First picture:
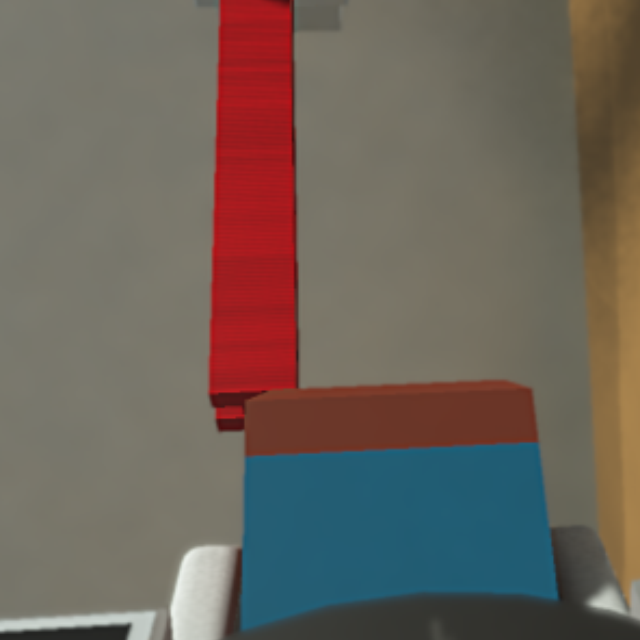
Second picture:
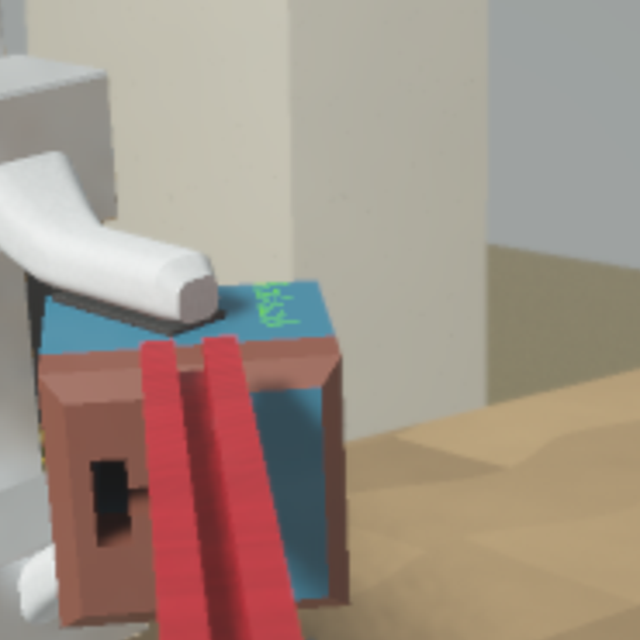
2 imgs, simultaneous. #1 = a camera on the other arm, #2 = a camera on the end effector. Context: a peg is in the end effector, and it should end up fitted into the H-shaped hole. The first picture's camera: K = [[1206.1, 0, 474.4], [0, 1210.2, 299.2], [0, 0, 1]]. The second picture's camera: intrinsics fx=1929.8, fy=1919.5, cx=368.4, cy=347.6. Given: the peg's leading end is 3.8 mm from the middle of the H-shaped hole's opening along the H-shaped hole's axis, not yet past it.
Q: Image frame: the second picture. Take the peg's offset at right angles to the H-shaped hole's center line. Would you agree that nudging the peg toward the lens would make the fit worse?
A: Yes
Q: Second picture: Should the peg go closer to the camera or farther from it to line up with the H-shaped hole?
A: Farther
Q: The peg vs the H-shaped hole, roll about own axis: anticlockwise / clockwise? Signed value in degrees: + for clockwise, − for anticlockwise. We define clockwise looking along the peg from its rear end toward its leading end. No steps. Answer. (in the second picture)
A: 0
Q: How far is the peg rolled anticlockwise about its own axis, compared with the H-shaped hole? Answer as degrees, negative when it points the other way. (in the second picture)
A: 0
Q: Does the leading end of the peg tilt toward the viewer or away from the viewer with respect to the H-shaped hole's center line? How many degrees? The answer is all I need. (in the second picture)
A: 0°
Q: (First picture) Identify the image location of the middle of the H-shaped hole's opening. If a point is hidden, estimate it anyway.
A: (381, 415)
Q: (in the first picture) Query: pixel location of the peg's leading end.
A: (255, 411)
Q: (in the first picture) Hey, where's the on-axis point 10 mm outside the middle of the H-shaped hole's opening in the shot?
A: (377, 329)
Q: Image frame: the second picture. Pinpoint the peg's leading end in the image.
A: (190, 383)
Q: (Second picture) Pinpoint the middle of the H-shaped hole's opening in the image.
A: (141, 501)
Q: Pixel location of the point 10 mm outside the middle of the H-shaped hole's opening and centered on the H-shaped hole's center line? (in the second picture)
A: (142, 545)
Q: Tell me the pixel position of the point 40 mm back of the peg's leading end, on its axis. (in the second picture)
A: (216, 569)
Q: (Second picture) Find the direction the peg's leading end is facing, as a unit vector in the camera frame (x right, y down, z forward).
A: [-0.13, -0.32, 0.94]
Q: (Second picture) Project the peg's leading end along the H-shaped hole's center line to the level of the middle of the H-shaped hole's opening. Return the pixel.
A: (189, 369)
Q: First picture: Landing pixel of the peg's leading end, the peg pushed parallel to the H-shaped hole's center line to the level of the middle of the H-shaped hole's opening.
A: (255, 443)
